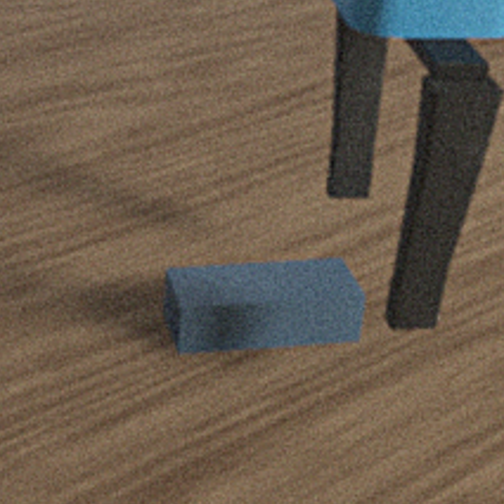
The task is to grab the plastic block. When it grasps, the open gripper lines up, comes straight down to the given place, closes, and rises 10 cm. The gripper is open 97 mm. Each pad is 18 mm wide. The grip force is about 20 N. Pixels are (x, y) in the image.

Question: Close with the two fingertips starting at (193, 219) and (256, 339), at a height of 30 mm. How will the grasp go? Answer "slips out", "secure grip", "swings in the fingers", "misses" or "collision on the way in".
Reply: misses
